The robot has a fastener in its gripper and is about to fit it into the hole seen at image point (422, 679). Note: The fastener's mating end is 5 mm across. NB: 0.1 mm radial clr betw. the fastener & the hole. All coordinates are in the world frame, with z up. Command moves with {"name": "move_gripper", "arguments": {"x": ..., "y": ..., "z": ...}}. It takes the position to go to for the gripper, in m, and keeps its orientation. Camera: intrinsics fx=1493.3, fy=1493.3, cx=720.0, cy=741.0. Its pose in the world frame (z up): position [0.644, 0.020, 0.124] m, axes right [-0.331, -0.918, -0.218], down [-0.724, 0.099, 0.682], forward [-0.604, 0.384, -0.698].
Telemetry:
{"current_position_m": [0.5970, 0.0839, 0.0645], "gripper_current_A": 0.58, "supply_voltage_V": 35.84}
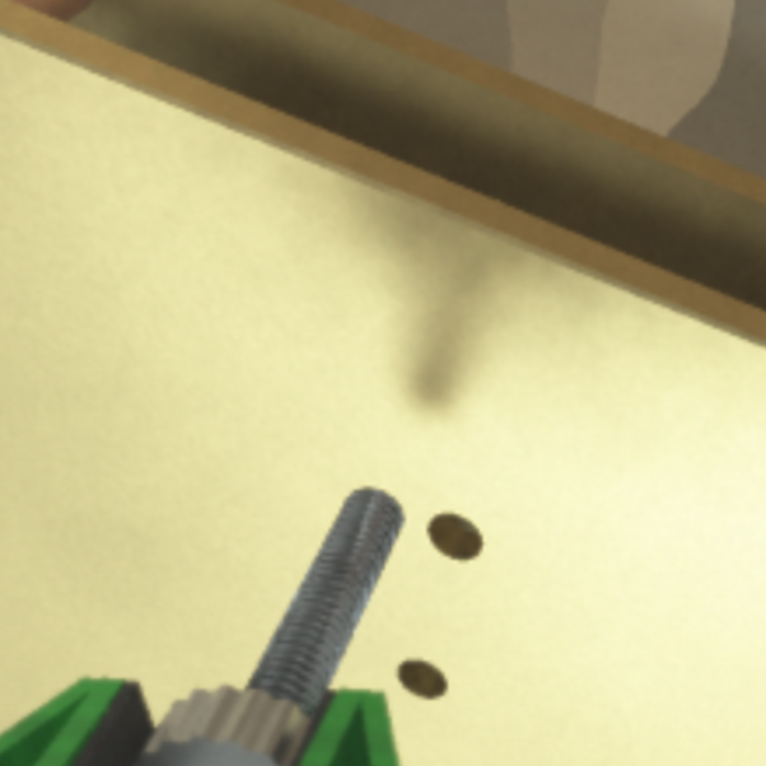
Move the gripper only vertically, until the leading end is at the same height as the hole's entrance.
{"name": "move_gripper", "arguments": {"x": 0.5970, "y": 0.0839, "z": 0.0532}}

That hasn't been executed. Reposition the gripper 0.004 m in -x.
{"name": "move_gripper", "arguments": {"x": 0.5930, "y": 0.0839, "z": 0.0645}}

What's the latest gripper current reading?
0.58 A
